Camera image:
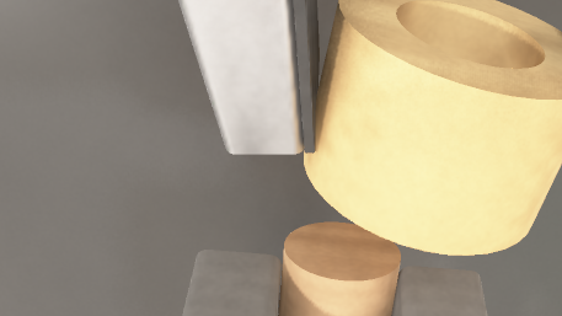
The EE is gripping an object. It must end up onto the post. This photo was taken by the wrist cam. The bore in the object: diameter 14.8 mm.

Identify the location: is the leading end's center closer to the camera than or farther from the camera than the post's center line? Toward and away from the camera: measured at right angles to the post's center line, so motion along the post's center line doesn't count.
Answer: Farther
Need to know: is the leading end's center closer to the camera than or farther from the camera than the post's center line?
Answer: Farther
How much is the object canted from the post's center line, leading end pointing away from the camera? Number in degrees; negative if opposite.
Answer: 8
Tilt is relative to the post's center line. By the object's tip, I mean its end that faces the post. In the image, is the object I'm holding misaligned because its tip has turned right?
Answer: No
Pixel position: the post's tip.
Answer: [342, 249]
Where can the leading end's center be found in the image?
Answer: [419, 180]
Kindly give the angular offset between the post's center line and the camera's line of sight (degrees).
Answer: 61
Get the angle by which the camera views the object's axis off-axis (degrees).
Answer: 60
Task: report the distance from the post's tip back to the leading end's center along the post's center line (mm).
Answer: 9.6
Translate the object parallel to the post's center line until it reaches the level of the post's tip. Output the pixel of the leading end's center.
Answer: [406, 255]
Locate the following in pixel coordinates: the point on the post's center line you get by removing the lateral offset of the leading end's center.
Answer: [352, 173]
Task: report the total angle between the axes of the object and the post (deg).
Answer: 11
